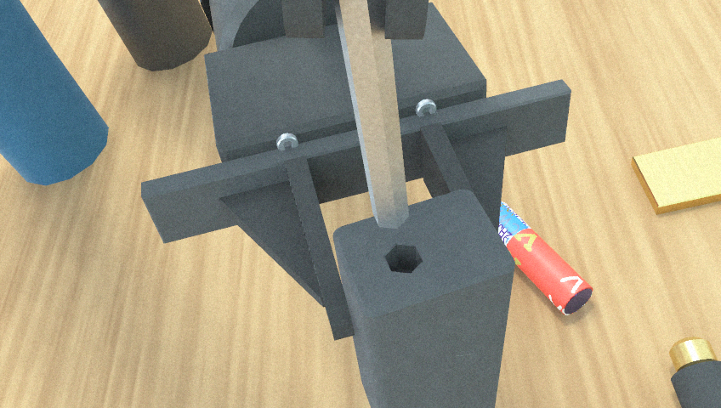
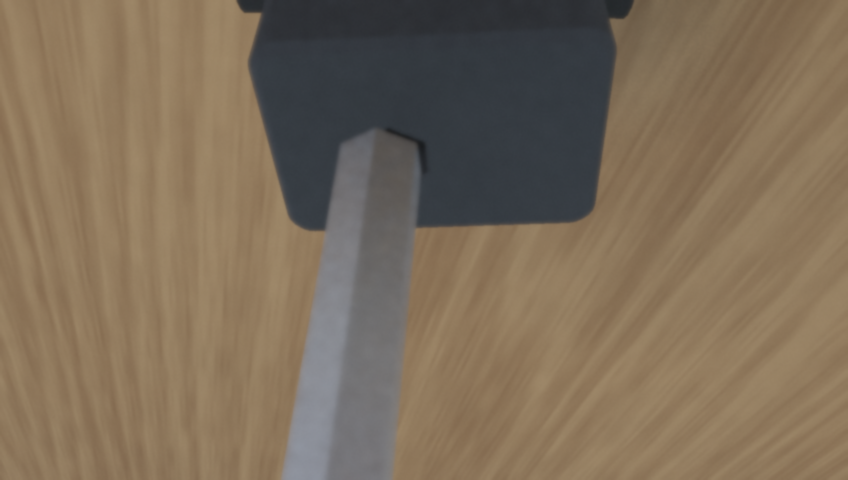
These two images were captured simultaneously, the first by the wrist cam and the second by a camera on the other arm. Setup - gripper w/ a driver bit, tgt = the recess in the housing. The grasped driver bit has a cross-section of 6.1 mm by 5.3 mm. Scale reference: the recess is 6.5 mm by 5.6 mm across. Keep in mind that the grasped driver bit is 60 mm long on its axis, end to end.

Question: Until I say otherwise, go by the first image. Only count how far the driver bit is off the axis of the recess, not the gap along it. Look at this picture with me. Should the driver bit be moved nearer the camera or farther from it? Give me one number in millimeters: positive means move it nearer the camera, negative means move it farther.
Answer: +5 mm
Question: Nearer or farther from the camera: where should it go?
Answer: nearer
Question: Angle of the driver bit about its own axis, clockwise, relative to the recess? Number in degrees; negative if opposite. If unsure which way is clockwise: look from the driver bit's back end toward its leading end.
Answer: -1
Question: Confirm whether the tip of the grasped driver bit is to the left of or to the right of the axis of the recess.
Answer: left
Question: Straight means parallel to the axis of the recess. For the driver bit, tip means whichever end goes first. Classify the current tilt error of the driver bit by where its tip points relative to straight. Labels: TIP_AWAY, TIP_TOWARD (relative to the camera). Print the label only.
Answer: TIP_AWAY
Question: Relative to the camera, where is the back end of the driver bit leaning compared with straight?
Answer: Toward the camera
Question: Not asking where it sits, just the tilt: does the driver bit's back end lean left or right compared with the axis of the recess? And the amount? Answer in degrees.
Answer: 2° left
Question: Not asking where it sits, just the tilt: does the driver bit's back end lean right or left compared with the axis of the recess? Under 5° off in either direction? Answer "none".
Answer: none
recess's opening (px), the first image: [403, 257]
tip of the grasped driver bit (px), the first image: [391, 215]
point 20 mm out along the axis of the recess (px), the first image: [397, 176]
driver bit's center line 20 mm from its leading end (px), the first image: [380, 140]
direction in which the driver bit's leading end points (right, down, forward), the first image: [0.12, 0.56, 0.82]
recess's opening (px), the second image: [391, 160]
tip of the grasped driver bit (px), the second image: [382, 154]
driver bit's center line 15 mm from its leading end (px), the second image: [357, 340]
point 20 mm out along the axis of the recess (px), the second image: [379, 371]
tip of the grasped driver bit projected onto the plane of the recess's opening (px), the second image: [385, 108]
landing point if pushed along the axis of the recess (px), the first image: [392, 235]
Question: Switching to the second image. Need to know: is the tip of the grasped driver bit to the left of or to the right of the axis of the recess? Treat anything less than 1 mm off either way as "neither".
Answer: neither
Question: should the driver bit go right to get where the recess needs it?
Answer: yes
